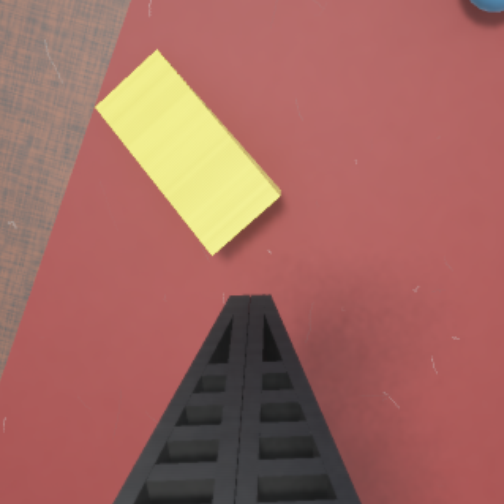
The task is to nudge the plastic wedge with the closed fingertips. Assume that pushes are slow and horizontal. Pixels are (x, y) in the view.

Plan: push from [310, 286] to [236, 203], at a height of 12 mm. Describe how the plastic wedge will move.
It slides along with almost no turn.
